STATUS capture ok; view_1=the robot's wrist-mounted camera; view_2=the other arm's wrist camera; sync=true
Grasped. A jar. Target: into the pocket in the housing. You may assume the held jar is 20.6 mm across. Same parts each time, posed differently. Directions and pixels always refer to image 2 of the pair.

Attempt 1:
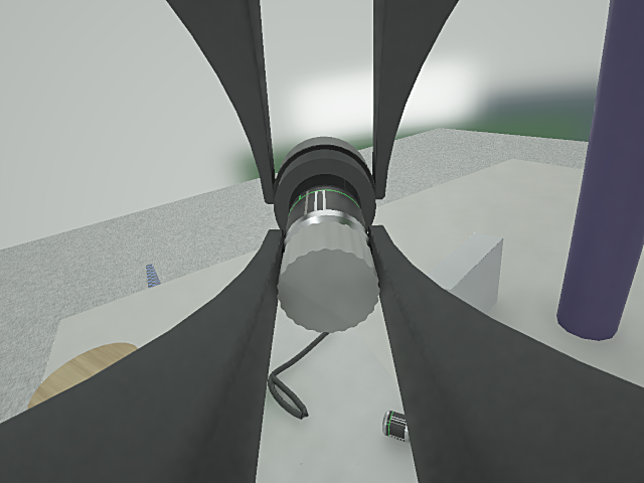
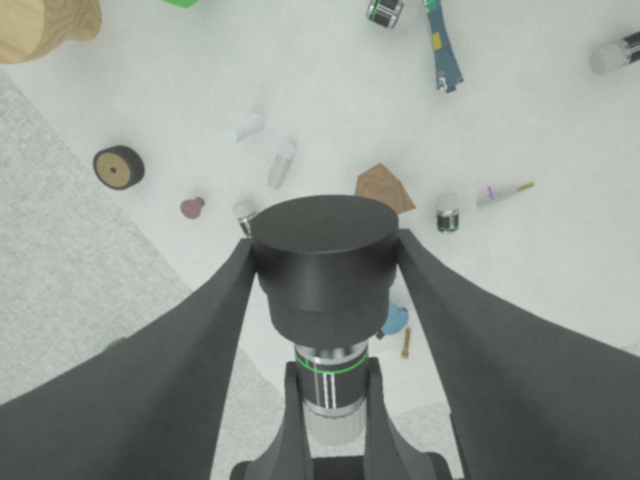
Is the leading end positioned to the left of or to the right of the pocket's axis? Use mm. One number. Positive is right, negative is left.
0.0
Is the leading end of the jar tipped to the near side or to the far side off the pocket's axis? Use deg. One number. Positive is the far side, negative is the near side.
0
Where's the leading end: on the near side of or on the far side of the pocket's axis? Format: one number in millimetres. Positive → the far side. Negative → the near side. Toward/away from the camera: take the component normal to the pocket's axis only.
0.0
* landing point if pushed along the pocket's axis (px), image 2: (328, 306)

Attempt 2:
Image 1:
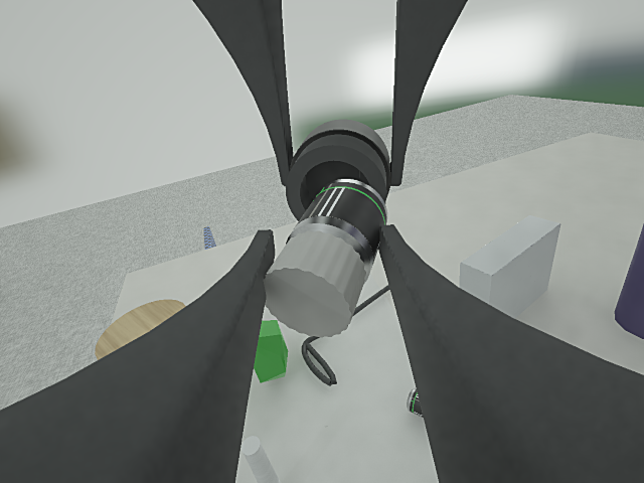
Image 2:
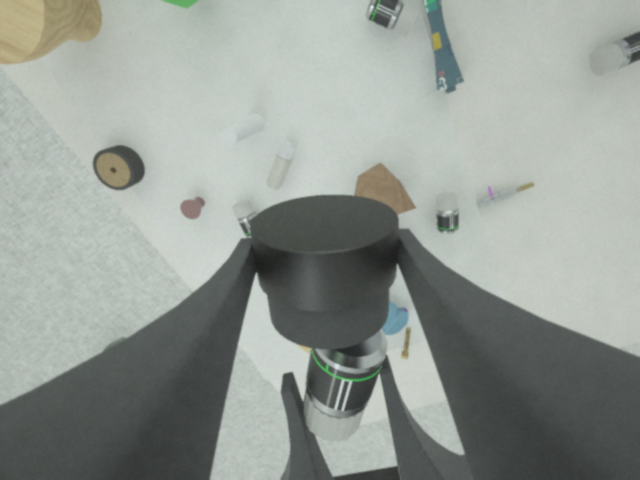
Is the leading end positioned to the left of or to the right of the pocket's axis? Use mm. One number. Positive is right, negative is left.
5.9
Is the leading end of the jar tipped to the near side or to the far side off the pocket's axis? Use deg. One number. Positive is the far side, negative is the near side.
-5
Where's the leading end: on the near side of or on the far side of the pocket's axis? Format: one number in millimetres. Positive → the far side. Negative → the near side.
0.2
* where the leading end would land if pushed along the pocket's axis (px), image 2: (351, 305)

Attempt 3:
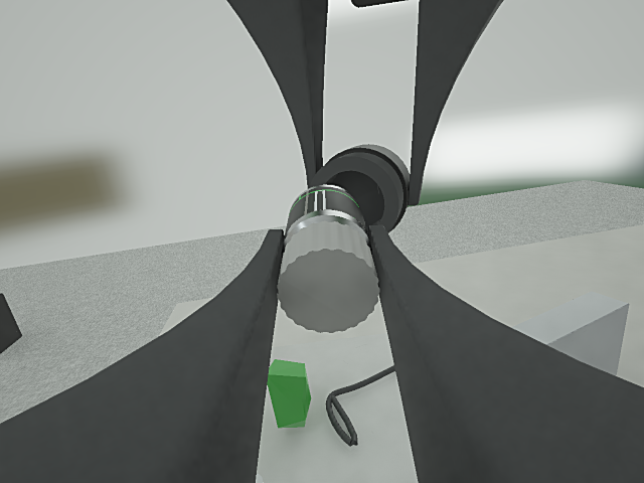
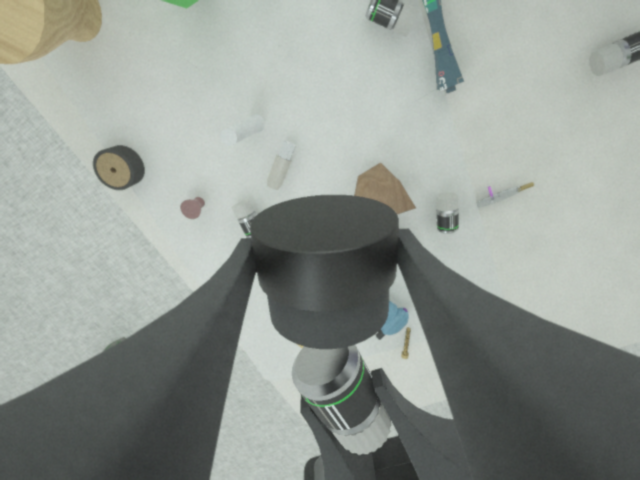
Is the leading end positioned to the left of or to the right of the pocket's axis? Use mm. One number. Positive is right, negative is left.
-3.0
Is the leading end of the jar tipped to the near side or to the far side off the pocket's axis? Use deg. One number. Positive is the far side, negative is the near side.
-7
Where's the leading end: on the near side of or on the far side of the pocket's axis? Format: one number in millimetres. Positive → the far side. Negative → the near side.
-0.3
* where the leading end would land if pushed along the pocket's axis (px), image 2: (317, 308)

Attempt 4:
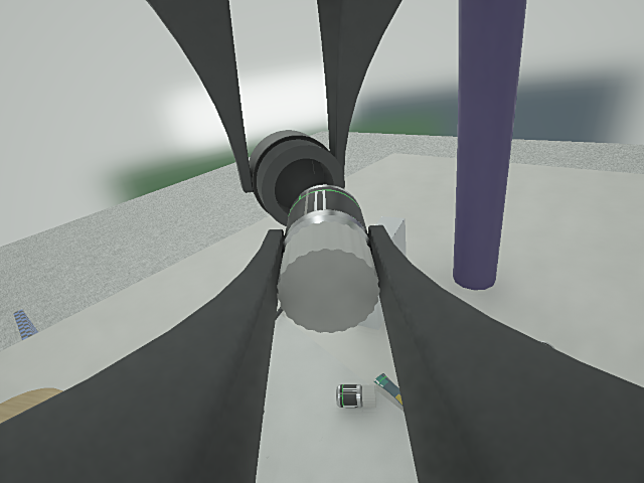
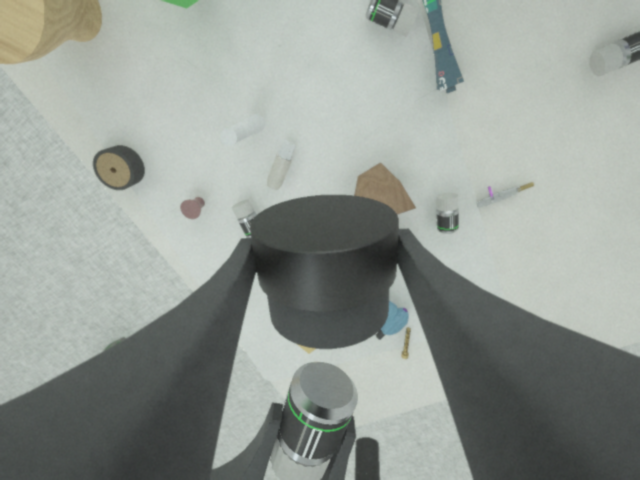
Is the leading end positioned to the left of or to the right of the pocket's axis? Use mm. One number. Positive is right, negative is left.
-2.0
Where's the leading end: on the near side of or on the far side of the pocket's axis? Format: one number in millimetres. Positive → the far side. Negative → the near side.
-0.3
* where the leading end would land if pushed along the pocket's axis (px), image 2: (321, 307)

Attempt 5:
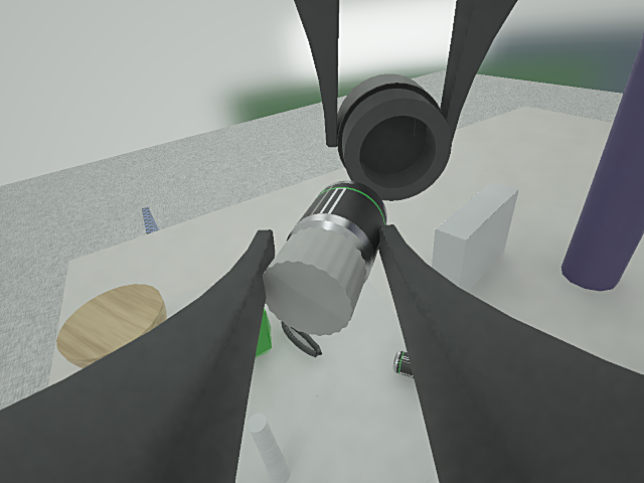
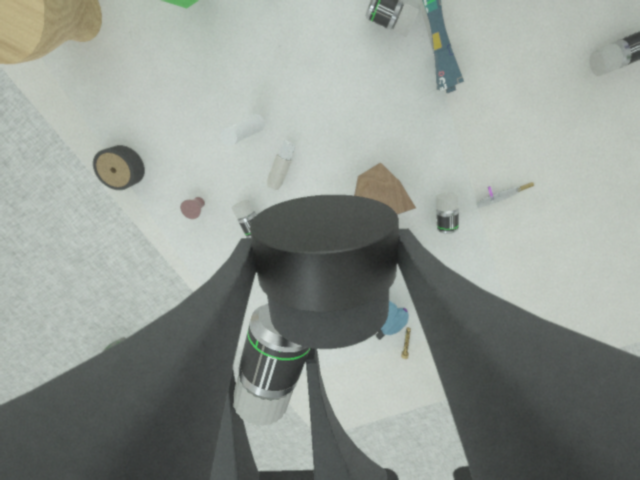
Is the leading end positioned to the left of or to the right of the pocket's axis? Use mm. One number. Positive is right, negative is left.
-12.6
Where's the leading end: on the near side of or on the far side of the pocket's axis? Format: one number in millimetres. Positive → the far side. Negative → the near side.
12.8
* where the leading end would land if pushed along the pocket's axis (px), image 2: (280, 284)
